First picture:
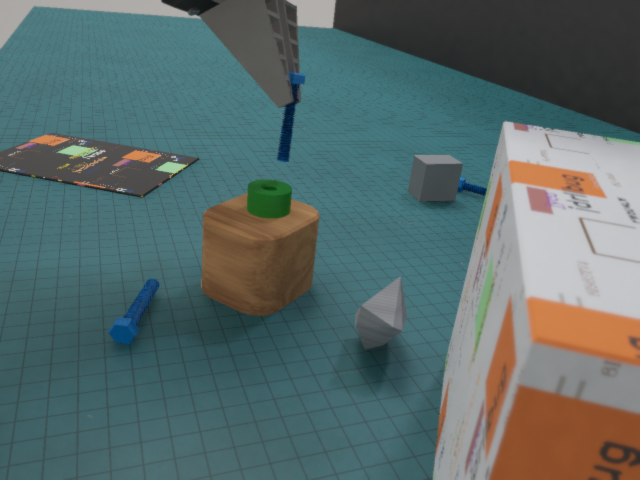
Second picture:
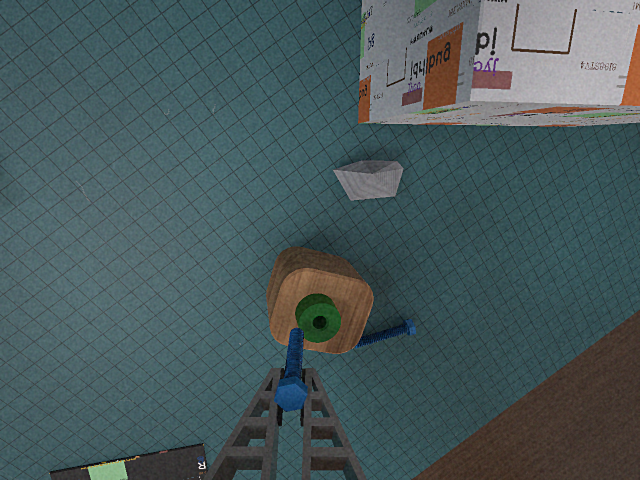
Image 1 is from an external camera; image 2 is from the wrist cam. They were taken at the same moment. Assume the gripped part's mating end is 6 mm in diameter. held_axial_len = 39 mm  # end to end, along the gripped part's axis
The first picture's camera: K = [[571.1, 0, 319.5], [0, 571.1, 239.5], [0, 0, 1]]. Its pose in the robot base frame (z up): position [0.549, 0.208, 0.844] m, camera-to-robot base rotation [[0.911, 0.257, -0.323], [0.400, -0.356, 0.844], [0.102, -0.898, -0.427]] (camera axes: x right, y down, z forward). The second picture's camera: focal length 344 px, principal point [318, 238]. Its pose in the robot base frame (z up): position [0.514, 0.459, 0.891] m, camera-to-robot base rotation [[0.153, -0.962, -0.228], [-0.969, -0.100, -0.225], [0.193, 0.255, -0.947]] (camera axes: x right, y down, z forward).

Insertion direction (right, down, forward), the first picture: [-0.10, 0.90, 0.43]
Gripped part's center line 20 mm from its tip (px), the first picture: [288, 116]
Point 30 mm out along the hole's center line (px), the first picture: [274, 119]
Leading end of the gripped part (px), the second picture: [296, 333]
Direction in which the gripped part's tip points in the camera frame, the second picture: [-0.01, -0.25, 0.97]
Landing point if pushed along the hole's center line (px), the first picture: [281, 179]
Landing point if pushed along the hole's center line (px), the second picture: [294, 323]
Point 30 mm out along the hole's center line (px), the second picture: [336, 363]
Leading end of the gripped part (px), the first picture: [282, 161]
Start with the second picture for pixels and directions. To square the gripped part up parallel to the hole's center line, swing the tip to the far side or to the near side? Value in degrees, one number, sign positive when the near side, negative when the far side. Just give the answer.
3
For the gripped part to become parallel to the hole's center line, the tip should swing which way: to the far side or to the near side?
Near side
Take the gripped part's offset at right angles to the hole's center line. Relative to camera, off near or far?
Near
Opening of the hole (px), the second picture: [320, 323]
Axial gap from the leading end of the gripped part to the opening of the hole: 9 mm
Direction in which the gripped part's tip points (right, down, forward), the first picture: [-0.15, 0.95, 0.26]
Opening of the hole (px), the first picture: [270, 187]
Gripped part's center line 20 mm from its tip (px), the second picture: [294, 362]
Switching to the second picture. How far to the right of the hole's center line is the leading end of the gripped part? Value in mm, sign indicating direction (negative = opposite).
-11
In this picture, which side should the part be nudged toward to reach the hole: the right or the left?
It should be nudged toward the right.
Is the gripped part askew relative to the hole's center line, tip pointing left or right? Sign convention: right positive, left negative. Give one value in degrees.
10
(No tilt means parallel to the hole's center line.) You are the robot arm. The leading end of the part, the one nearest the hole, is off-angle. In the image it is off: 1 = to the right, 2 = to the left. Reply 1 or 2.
1
